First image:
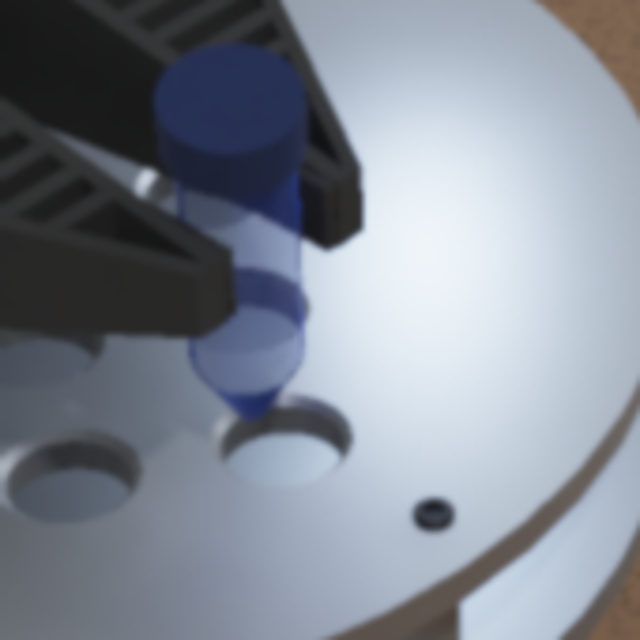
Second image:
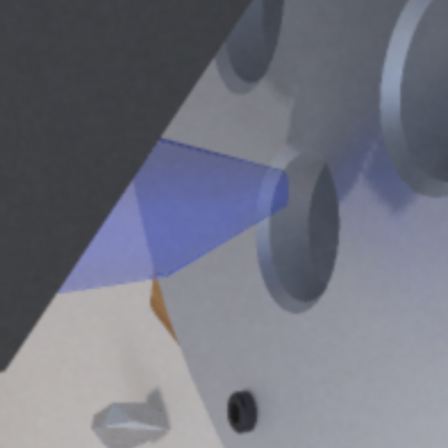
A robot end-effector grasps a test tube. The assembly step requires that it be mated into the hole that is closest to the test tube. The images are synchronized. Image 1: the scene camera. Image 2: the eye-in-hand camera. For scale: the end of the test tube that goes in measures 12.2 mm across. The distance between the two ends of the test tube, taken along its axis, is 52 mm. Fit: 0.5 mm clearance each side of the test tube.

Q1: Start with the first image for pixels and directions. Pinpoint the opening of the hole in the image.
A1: x=282, y=439
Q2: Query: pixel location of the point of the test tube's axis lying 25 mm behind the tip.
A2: x=241, y=267
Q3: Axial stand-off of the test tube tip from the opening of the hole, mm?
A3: 2.0 mm
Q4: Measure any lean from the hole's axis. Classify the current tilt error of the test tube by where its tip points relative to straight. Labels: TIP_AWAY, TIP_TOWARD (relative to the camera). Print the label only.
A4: TIP_AWAY
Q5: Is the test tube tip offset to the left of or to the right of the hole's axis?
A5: Left
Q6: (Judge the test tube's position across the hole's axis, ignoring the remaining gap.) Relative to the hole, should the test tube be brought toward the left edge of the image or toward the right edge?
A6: It should be brought toward the right edge.
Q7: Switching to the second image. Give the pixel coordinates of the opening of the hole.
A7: x=294, y=230
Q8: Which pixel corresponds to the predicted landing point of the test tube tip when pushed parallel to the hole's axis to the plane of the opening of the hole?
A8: x=305, y=186
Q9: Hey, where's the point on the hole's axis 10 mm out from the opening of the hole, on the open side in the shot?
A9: x=191, y=241
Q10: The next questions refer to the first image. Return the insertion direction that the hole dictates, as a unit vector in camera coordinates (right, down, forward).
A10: [-0.12, 0.78, 0.61]
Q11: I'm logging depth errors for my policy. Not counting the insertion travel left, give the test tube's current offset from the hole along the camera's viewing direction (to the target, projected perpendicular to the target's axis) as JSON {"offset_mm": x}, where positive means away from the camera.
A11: {"offset_mm": 2.8}
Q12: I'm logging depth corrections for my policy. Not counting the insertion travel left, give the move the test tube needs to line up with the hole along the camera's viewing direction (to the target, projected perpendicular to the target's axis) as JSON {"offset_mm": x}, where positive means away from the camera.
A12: {"offset_mm": -2.8}
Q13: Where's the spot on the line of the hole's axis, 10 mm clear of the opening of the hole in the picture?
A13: x=278, y=370
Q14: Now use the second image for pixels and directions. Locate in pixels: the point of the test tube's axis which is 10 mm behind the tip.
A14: x=170, y=206
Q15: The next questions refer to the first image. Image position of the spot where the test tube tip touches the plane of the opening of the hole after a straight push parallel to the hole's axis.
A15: x=252, y=423
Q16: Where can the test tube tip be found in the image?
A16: x=251, y=410
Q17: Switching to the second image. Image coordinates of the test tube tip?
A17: x=284, y=188
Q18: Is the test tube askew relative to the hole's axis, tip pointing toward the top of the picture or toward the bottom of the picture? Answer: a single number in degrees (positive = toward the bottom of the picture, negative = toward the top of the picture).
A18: -3
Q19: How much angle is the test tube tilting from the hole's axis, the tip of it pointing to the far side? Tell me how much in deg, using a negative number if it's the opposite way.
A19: -12
